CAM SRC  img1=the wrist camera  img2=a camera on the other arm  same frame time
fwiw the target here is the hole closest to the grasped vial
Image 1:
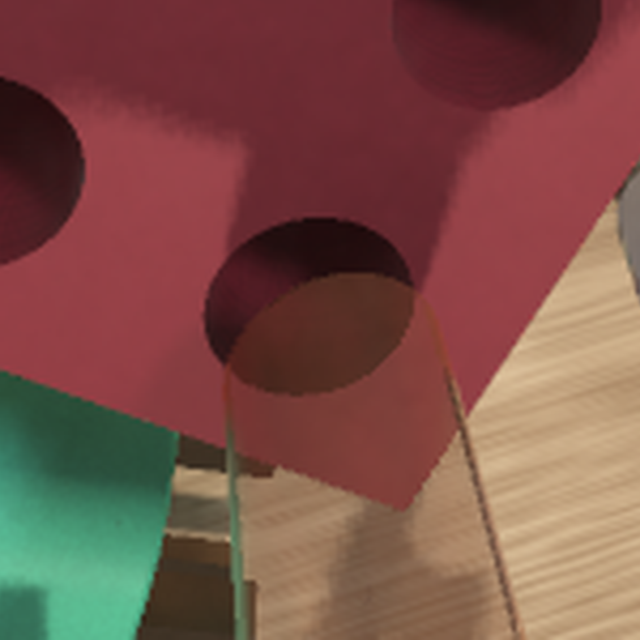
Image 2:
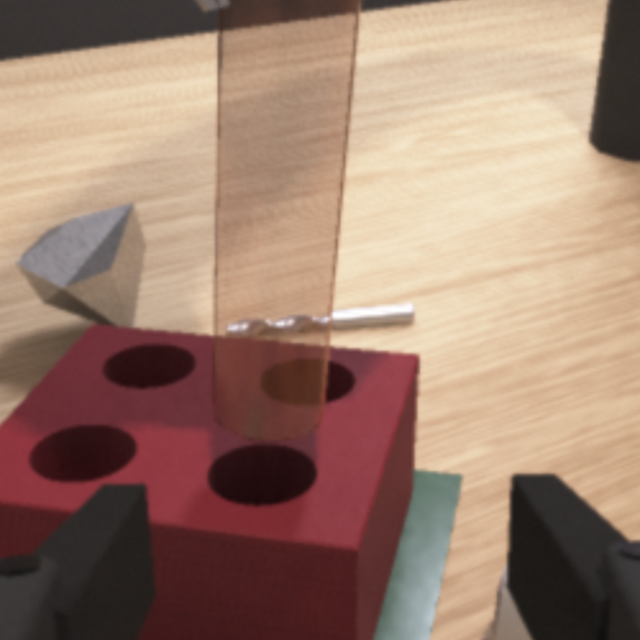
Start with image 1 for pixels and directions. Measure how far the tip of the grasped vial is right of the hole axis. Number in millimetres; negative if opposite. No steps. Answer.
2.5
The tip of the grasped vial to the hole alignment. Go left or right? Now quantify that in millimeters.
left, 2.5 mm
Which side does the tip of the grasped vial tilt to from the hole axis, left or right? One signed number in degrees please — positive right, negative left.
-6
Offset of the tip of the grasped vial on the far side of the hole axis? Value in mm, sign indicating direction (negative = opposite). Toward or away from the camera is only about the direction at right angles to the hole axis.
-2.9
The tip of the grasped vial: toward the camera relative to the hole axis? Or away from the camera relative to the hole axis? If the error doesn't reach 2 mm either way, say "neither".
toward
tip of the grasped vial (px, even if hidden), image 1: (334, 363)
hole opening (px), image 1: (310, 307)
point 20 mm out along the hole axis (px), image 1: (310, 458)
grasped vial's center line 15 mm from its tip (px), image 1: (354, 483)
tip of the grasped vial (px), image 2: (267, 416)
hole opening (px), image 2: (262, 473)
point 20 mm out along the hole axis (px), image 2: (256, 388)
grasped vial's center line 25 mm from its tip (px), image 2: (273, 299)
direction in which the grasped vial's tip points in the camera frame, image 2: [-0.08, 0.80, 0.59]
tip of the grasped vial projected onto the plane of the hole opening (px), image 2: (270, 464)
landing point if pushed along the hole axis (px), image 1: (333, 283)
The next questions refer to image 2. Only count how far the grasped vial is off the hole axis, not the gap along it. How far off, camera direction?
3.4 mm too far from the camera.
